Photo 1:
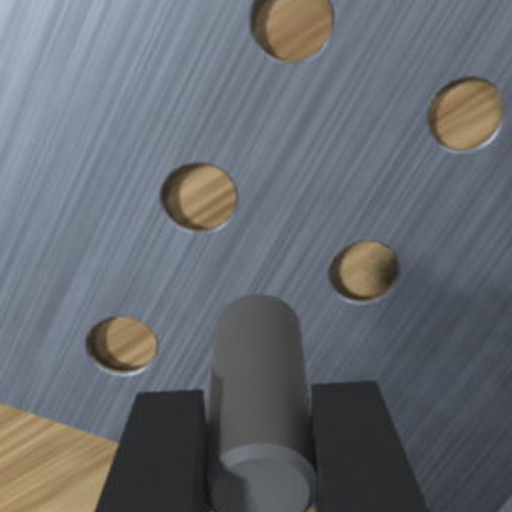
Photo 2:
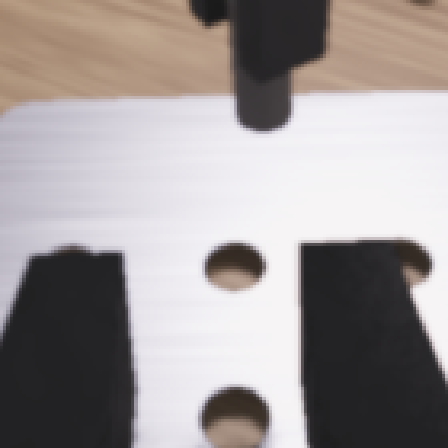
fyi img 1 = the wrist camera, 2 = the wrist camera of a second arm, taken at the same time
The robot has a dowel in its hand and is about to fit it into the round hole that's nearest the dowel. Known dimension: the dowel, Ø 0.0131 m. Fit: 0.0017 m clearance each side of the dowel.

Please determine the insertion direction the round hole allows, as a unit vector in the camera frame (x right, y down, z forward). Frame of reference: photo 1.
[-0.09, -0.46, 0.88]
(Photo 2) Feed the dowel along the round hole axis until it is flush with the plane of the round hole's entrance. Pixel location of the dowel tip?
(267, 286)
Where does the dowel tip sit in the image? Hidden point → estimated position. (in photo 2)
(264, 117)
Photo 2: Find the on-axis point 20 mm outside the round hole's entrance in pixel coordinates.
(232, 216)
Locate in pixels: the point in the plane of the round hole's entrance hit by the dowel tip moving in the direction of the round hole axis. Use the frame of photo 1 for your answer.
(242, 179)
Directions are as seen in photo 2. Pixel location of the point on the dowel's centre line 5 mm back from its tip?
(263, 100)
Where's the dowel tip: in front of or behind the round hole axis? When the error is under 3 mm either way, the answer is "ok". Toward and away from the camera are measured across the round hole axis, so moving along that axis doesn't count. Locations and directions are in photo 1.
in front
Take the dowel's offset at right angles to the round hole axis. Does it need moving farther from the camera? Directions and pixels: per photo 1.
Yes.
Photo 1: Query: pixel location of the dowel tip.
(257, 327)
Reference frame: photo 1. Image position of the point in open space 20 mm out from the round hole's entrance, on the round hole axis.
(198, 238)
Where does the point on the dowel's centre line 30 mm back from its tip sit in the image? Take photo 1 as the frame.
(260, 463)
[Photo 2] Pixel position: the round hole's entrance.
(234, 266)
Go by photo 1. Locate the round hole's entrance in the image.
(199, 199)
